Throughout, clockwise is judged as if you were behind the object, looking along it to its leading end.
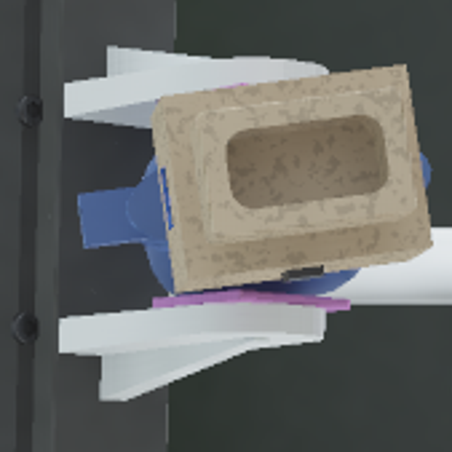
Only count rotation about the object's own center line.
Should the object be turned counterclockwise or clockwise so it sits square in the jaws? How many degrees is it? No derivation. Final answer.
counterclockwise, 9°
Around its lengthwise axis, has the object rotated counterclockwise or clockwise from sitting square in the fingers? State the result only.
clockwise
